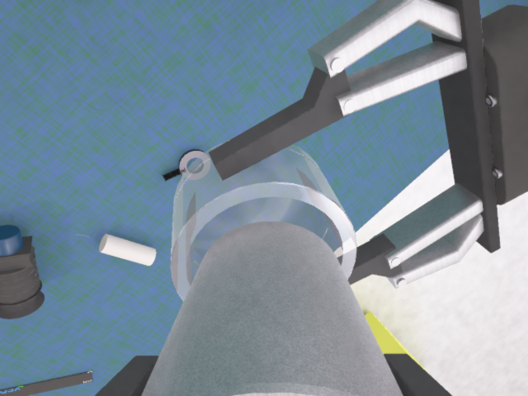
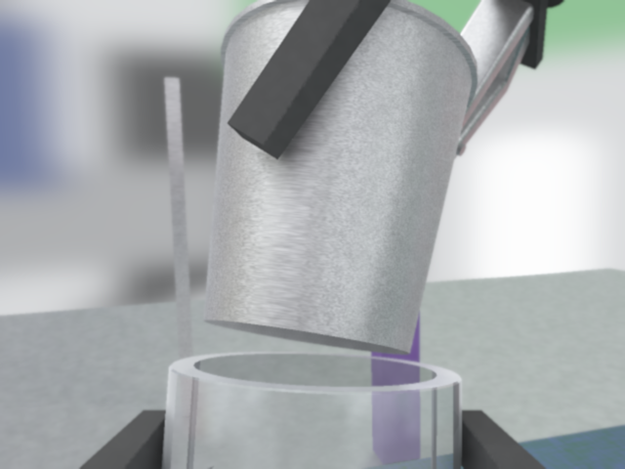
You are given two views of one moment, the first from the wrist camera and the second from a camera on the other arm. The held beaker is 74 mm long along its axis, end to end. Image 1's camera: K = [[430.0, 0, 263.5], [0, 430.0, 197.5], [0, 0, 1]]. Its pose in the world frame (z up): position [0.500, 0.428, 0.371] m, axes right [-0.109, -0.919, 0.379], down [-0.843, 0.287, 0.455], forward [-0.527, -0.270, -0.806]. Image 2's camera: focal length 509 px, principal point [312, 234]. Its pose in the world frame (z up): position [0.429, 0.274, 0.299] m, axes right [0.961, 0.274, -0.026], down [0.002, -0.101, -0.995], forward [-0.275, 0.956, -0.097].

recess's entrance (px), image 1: [266, 265]
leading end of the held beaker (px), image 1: [269, 282]
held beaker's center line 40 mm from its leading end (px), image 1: [271, 374]
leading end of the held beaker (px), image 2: [306, 338]
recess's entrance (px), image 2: [315, 366]
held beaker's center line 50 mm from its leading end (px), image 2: [334, 154]
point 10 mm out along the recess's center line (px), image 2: [316, 325]
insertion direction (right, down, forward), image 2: [-0.04, 0.99, -0.13]
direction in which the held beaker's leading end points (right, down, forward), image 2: [-0.15, 0.96, -0.25]
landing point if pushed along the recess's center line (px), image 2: [305, 365]
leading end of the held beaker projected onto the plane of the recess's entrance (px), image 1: [266, 270]
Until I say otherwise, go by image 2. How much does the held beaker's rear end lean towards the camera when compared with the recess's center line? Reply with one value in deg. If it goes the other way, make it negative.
-7
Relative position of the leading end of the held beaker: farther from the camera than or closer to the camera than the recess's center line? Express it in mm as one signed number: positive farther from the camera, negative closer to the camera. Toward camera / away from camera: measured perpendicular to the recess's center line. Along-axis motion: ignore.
0.8
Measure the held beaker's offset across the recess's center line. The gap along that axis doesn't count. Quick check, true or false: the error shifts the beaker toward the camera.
False
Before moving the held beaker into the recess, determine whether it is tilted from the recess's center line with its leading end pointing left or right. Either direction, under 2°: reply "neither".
left
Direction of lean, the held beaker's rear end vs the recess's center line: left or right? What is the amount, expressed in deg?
right, 7°
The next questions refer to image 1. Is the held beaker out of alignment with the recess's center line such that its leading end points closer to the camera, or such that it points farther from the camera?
farther
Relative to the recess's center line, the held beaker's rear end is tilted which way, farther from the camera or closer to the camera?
closer
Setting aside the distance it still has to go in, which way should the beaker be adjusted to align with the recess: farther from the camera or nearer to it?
Nearer
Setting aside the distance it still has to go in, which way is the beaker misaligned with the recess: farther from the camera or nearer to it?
Farther
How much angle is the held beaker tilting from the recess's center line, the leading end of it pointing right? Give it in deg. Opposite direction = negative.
8
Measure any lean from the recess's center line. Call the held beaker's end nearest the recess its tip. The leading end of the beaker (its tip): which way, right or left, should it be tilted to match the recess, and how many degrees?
Left, 8°
